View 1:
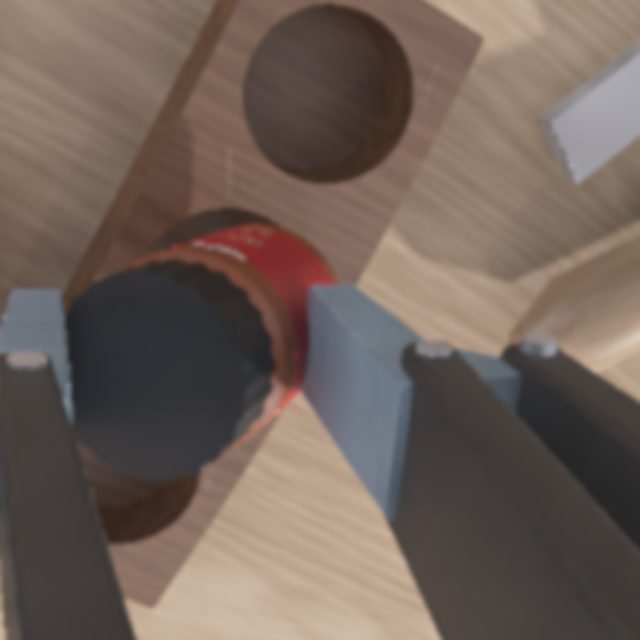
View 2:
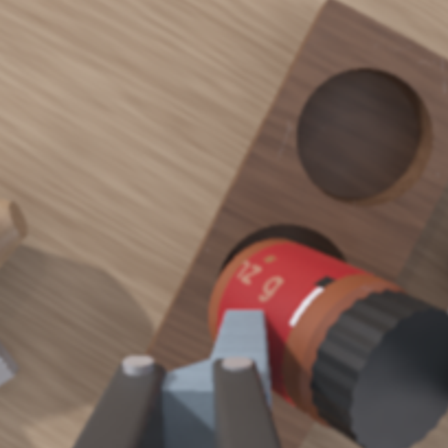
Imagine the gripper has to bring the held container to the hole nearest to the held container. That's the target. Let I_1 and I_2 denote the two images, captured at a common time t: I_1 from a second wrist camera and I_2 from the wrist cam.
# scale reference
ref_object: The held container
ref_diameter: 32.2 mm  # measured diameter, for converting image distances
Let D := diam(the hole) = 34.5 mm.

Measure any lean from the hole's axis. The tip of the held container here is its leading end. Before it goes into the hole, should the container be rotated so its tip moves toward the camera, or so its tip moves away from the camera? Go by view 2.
It should be rotated so its tip moves away from the camera.
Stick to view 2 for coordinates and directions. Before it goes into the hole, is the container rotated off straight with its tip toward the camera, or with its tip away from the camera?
It's rotated with its tip toward the camera.
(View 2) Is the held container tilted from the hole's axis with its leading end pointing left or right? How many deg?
31° left
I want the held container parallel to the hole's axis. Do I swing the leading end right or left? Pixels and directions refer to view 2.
right
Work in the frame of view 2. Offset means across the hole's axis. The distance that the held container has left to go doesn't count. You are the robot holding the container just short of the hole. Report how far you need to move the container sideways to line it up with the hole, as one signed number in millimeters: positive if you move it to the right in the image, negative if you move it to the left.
+5.9 mm
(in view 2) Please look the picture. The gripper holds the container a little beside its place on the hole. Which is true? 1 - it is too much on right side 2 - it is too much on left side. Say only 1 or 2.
2
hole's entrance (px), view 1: (223, 294)
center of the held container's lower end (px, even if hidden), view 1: (263, 308)
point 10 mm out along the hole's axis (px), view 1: (233, 311)
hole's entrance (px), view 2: (285, 291)
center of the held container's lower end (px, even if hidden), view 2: (262, 301)
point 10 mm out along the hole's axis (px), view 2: (287, 301)
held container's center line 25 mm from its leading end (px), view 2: (327, 338)
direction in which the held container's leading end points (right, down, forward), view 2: [-0.53, -0.20, 0.82]
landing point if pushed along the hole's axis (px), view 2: (261, 291)
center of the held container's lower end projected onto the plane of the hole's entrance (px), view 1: (252, 293)
